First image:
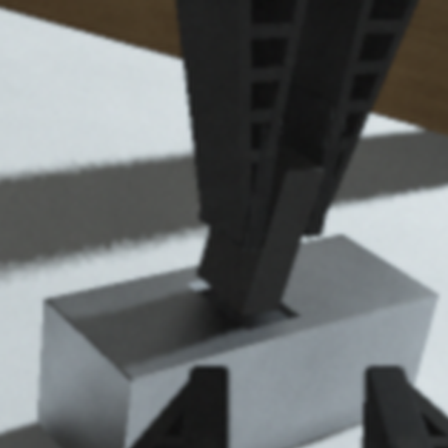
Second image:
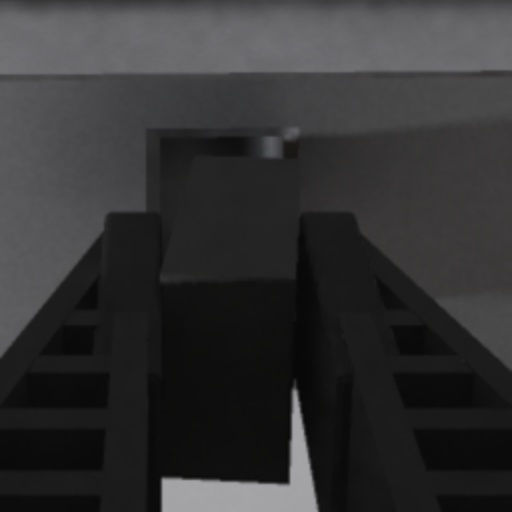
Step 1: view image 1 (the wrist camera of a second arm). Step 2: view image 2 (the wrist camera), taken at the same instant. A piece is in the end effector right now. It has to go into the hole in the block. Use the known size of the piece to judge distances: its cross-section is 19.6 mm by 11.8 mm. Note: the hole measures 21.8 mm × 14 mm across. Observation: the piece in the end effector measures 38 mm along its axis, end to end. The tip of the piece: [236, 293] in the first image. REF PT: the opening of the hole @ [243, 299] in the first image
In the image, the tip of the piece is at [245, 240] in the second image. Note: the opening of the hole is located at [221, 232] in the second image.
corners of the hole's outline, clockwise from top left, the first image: [195, 285], [239, 275], [292, 314], [248, 326]
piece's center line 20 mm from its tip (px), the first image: [258, 221]
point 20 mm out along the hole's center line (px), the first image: [255, 227]
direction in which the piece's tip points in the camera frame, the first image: [-0.27, 0.85, 0.45]
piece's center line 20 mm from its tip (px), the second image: [236, 306]
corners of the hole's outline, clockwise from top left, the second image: [159, 141], [284, 140], [280, 318], [160, 320]
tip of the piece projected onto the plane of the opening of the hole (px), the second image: [244, 232]
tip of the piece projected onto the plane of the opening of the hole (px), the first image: [235, 301]
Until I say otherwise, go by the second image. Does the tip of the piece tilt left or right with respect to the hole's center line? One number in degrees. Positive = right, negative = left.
6
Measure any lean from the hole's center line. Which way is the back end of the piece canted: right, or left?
It's canted left.
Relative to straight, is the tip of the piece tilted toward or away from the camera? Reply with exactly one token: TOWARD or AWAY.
AWAY
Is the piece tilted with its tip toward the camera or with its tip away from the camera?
It's tilted 4° with its tip away from the camera.
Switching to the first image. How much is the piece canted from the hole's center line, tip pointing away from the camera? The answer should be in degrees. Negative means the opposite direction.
-2
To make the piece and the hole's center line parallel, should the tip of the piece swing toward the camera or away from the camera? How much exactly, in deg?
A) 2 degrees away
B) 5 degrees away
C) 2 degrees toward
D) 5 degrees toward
A
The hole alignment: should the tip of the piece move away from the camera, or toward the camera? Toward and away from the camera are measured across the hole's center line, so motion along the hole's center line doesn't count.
away
